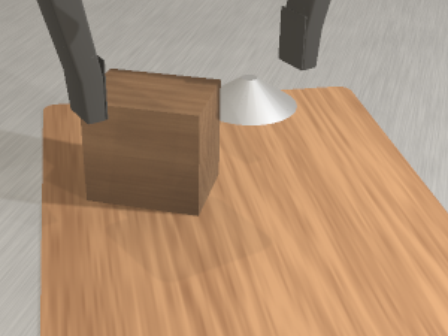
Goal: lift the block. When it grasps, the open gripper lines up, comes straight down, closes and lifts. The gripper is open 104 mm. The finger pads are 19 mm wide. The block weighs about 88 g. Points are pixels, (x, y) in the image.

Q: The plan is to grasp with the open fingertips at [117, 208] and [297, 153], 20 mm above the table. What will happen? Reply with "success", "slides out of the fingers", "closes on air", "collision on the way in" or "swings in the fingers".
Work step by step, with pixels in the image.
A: Way in: clear.
The fingers overlap it by 35 mm from their tips.
They meet a corner or a slope.
That's too steep for friction to hold.
Answer: slides out of the fingers
